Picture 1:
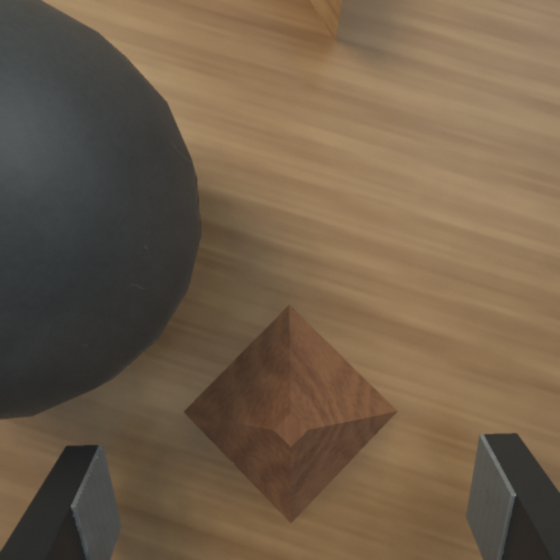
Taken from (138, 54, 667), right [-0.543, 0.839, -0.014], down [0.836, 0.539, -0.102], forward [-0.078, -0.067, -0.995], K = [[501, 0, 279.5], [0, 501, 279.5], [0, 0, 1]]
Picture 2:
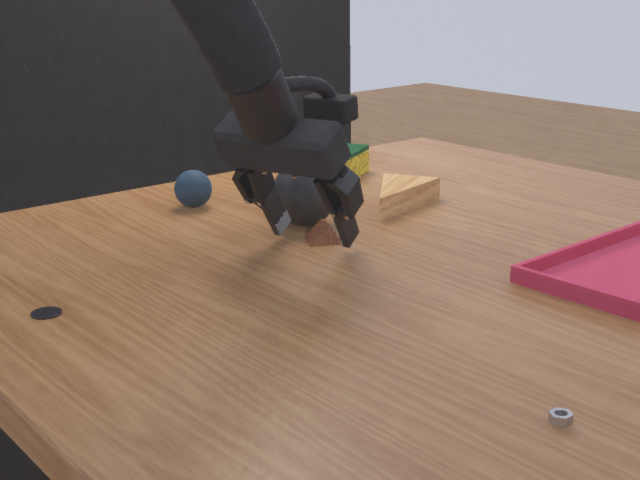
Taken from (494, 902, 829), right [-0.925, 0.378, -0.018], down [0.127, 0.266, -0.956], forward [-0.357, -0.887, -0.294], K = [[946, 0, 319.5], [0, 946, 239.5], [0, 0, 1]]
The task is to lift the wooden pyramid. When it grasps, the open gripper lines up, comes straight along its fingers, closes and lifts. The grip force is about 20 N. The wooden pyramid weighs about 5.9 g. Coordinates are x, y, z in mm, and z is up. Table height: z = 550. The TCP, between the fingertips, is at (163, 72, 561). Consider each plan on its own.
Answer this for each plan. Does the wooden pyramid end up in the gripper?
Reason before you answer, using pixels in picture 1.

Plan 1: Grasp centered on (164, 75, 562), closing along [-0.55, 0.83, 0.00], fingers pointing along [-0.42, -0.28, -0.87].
Open fingertips: (125, 495) and (488, 492)
Their height above the table: 12 mm
Way in: clear.
The fingers overlap it by 2 mm from their tips.
They meet a corner or a slope.
That's too steep for friction to hold.
Answer: No

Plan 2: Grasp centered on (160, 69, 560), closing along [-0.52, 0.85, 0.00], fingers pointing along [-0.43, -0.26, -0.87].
Open fingertips: (114, 453) and (468, 464)
Their height above the table: 10 mm
Way in: clear.
The fingers overlap it by 7 mm from their tips.
They meet a corner or a slope.
That's too steep for friction to hold.
Answer: No
